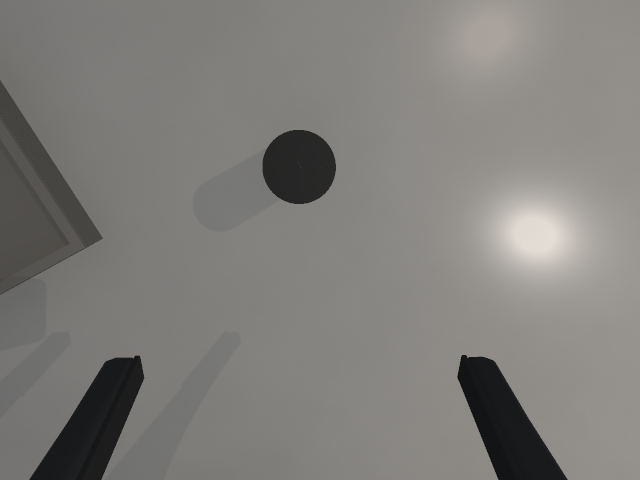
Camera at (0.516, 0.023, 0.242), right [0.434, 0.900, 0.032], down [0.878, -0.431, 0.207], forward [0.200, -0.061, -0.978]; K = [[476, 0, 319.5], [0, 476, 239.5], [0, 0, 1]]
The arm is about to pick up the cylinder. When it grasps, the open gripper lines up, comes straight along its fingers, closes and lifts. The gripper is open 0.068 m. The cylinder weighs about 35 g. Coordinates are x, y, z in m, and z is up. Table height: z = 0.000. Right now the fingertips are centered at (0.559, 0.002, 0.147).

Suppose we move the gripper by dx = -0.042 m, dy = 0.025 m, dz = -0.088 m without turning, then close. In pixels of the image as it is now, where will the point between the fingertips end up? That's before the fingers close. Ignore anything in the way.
(314, 137)

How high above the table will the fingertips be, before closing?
0.059 m

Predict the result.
It's held firmly, and lifts cleanly.

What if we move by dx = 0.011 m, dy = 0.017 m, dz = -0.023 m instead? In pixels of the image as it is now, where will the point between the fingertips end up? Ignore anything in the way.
(380, 332)

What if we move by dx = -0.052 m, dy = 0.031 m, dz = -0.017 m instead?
(325, 79)

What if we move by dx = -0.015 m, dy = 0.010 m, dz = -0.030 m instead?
(310, 254)
